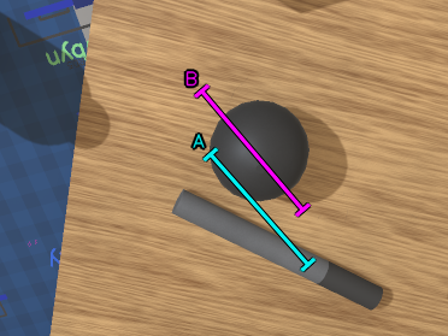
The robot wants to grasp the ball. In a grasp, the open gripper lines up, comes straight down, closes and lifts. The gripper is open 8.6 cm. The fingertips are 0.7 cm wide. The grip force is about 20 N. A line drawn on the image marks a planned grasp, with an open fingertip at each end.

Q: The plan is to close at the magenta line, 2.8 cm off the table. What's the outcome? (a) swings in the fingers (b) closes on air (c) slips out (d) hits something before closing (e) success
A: e
